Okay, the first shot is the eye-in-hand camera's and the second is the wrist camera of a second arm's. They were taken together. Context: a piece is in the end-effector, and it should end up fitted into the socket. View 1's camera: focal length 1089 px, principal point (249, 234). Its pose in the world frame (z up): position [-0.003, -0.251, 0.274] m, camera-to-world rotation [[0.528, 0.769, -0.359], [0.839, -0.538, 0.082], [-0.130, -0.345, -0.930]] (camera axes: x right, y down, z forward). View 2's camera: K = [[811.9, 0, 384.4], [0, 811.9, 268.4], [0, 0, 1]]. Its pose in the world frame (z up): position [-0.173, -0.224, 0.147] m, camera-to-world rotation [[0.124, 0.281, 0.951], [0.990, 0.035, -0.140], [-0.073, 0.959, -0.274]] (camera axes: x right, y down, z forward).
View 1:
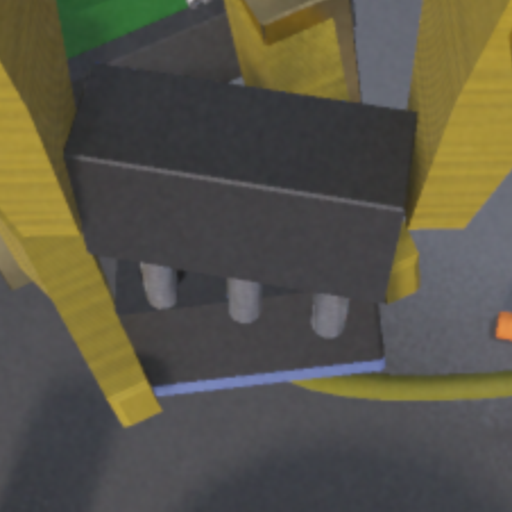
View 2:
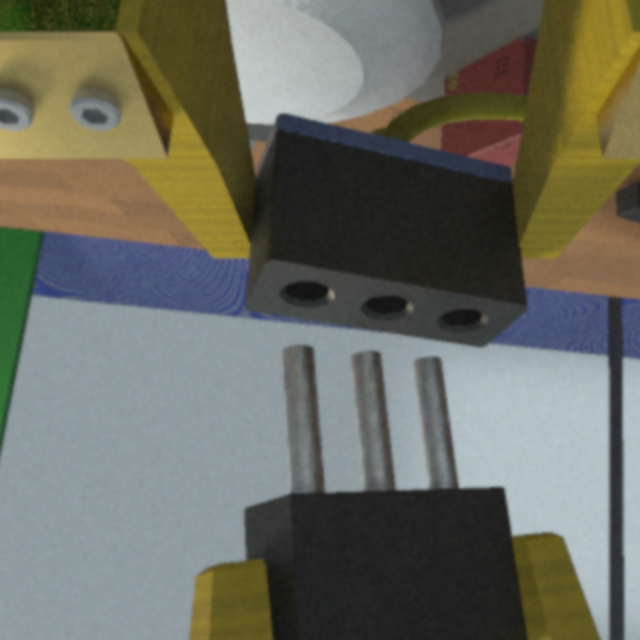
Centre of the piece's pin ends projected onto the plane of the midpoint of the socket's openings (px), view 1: (248, 318)
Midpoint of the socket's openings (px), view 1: (241, 258)

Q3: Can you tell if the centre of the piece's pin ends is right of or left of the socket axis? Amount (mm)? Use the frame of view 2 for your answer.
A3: 3.2 mm left

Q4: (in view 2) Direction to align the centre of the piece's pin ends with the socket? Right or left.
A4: Right

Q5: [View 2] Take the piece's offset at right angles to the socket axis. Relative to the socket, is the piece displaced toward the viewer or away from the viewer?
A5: Away from the viewer

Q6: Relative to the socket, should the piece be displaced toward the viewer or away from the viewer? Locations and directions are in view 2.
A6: Toward the viewer
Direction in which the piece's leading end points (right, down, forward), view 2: [-0.11, -0.93, 0.36]

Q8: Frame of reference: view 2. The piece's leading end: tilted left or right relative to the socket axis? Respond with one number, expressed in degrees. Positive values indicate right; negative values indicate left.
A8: -6
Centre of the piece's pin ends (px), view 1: (245, 308)
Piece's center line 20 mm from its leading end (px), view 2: (379, 488)
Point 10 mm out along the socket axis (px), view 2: (388, 372)

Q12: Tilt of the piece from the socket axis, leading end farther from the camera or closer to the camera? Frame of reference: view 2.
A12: Closer

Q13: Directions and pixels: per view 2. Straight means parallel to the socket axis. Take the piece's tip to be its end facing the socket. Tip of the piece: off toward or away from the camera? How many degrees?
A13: Toward, 10°
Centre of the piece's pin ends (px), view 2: (365, 355)
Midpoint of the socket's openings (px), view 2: (387, 308)
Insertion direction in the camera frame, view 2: [-0.01, -0.86, 0.52]
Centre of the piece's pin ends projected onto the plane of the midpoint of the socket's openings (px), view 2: (365, 339)

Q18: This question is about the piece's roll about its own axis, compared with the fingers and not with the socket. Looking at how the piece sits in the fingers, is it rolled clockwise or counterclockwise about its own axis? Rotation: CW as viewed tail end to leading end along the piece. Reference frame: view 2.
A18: Clockwise
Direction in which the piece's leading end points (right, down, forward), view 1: [0.00, 0.50, 0.87]

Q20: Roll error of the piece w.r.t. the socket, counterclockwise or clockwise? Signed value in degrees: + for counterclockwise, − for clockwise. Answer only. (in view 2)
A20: -14

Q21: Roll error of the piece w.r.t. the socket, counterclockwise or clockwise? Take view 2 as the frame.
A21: Clockwise
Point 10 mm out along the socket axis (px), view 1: (230, 218)

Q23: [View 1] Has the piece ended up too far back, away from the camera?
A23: No

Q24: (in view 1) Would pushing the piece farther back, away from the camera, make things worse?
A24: No
